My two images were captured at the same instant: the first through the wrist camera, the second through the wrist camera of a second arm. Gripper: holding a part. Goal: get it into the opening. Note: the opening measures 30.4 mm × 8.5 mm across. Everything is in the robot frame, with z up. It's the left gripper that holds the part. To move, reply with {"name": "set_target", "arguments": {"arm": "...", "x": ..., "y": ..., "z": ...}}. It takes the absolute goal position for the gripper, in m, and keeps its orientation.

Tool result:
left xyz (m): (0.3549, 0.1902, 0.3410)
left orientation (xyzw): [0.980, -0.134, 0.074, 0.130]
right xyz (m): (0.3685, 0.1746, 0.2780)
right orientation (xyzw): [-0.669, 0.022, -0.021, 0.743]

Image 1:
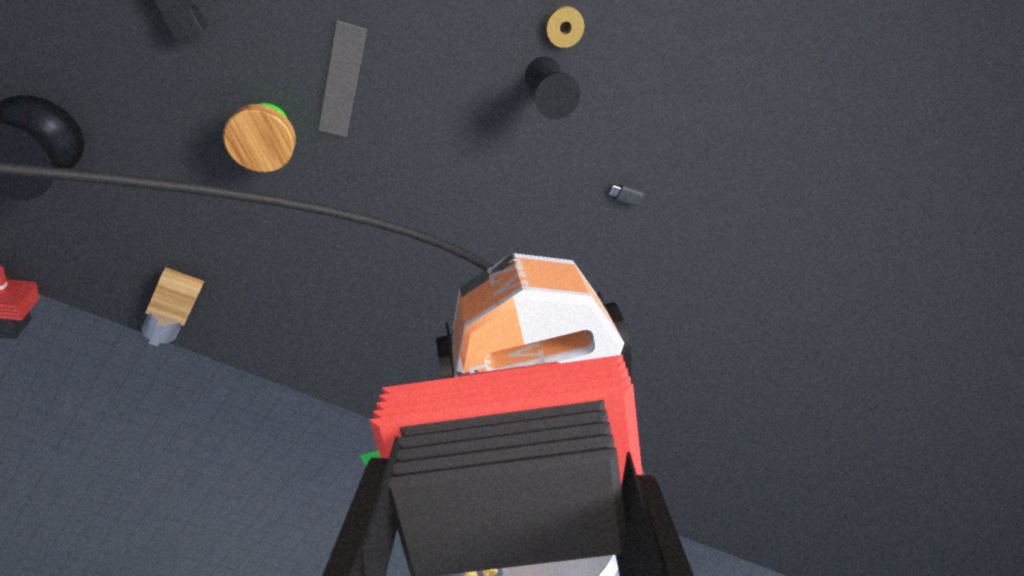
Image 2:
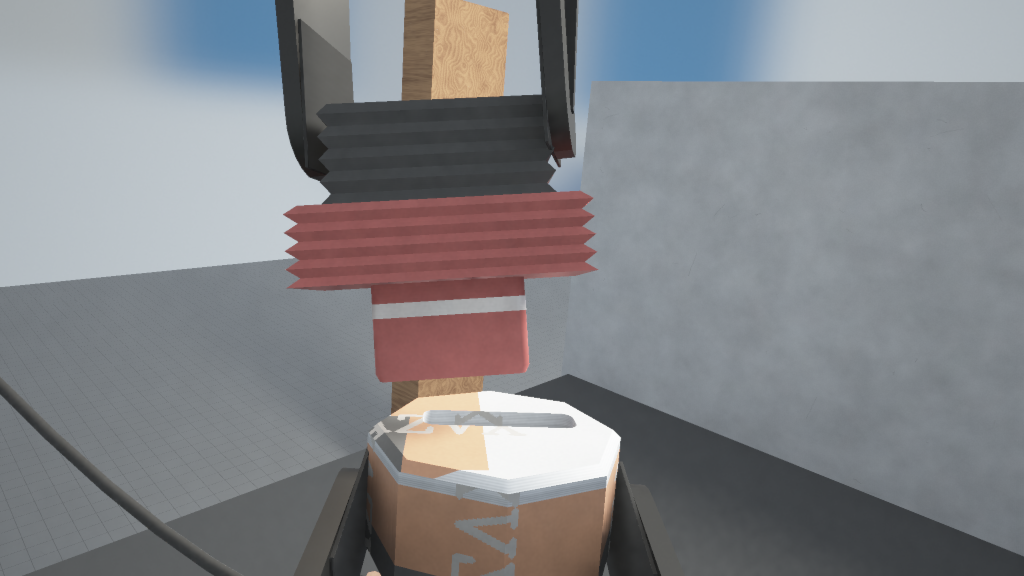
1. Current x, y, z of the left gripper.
(0.3549, 0.1902, 0.3410)
